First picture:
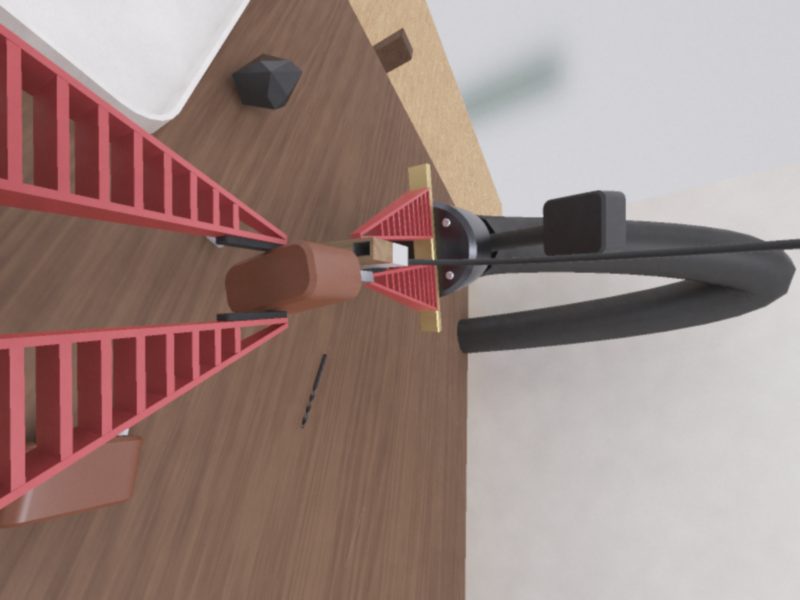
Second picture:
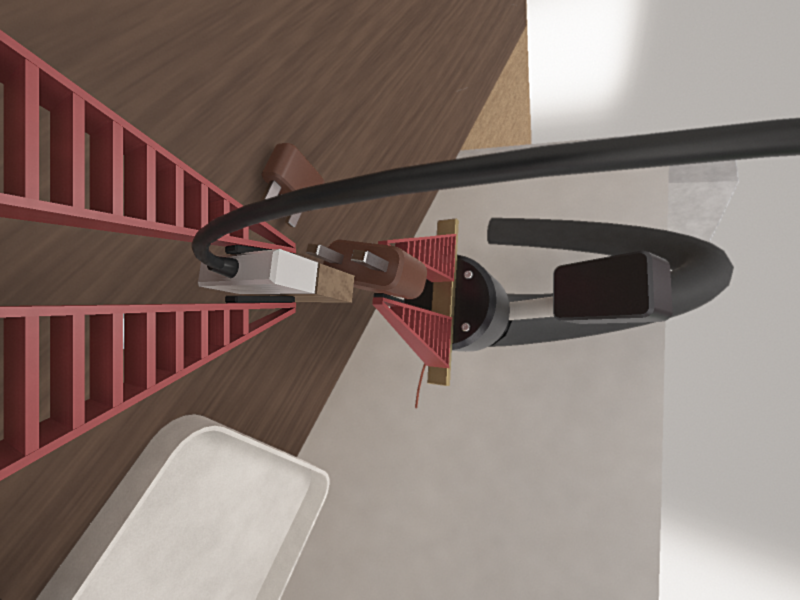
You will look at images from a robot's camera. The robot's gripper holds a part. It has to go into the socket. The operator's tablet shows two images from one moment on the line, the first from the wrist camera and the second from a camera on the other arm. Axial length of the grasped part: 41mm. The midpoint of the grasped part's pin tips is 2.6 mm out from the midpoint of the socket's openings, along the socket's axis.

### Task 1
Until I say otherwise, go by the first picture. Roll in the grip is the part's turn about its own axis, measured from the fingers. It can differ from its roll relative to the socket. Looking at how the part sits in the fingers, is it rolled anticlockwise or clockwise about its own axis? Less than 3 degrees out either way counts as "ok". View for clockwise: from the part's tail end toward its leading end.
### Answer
Anticlockwise
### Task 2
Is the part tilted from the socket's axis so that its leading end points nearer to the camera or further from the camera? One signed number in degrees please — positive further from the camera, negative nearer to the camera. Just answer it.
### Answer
-1
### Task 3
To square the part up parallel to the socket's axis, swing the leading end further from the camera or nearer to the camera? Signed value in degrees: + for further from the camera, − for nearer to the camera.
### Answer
1
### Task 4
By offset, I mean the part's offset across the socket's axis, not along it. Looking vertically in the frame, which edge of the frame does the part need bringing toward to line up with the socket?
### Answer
The top edge
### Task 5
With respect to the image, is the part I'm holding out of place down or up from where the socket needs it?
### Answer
down
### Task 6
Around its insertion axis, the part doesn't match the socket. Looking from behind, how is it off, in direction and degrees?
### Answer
Counter-clockwise by 10°
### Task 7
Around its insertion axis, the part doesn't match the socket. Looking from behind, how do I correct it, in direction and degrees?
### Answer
Clockwise by 10°
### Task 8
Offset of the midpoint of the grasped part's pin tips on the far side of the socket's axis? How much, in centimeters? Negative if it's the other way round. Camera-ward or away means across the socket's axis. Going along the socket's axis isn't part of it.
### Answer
-0.7
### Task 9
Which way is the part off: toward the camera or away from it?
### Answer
Toward the camera, 7 mm.
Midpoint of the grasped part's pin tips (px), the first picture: (345, 284)
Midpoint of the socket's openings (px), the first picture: (339, 251)
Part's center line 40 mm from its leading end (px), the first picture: (265, 280)
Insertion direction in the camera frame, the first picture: [0.47, 0.00, 0.88]
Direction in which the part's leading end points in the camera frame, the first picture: [0.49, 0.00, 0.87]
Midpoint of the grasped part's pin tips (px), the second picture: (334, 251)
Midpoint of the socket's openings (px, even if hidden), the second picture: (315, 289)
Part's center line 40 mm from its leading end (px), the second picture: (388, 275)
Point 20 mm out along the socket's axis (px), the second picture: (349, 298)
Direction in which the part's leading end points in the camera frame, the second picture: [-0.48, -0.16, -0.86]
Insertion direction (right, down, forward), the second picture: [-0.50, -0.16, -0.85]
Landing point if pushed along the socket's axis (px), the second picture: (329, 249)
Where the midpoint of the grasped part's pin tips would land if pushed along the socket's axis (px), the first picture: (348, 285)
